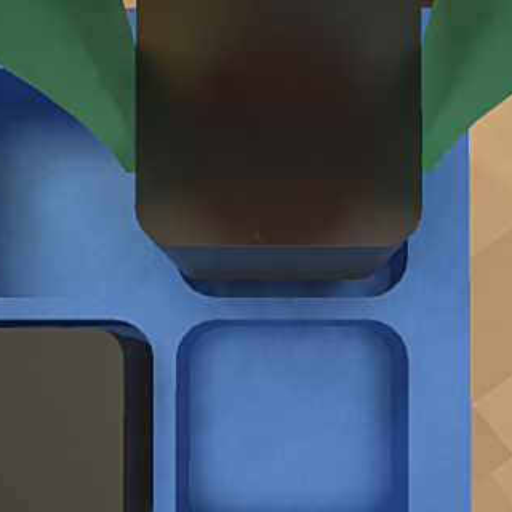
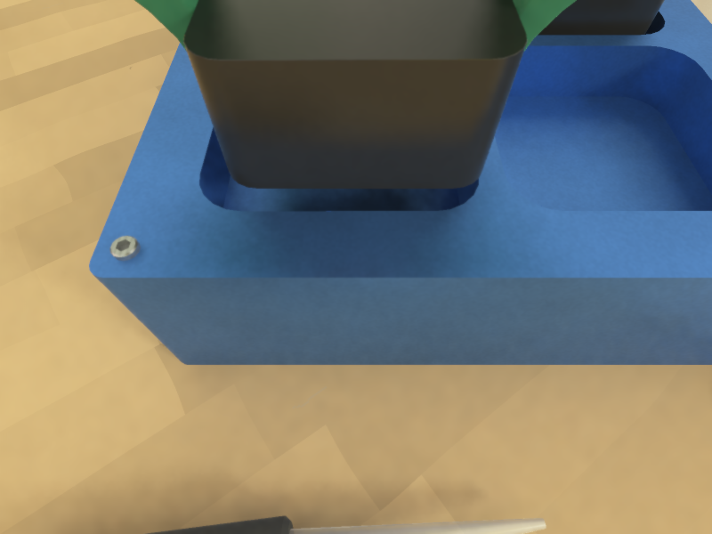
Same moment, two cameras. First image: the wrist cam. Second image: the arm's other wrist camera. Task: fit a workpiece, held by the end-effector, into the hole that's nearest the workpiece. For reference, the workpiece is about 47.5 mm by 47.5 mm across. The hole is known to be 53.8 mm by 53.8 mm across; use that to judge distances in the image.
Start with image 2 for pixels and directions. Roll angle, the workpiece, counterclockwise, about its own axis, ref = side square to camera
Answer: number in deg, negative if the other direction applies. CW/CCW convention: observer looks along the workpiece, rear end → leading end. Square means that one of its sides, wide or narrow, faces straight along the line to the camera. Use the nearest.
0
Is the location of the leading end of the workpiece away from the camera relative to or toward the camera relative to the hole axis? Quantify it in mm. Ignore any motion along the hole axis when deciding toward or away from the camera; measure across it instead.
Toward, 0.3 mm
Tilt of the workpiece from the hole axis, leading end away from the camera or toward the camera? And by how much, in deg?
0°
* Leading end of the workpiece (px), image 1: x=278, y=175
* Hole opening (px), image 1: x=292, y=182
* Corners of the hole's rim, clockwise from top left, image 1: x=176, y=67, x=407, y=67, x=408, y=297, x=175, y=297
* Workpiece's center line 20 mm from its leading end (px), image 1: x=278, y=118
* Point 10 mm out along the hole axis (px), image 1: x=293, y=159
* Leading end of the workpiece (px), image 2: x=355, y=105
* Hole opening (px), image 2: x=341, y=115
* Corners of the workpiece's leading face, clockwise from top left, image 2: x=256, y=42, x=454, y=42, x=488, y=188, x=223, y=189
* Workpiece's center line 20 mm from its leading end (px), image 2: x=355, y=2
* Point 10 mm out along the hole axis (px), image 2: x=339, y=71
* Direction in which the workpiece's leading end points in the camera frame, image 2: [0.00, 0.54, 0.84]
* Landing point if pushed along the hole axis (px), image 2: x=355, y=116
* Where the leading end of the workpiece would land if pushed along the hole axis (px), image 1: x=278, y=181
